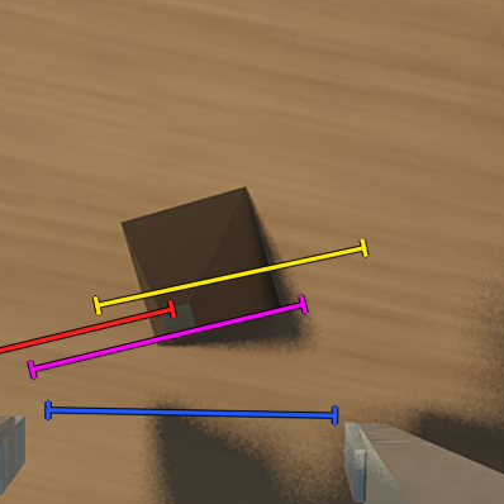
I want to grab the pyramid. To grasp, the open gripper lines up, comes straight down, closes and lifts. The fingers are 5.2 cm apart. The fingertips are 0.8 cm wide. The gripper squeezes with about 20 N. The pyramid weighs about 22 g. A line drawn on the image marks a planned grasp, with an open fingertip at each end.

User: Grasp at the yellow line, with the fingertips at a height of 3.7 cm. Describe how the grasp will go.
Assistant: It's held firmly, and lifts cleanly.
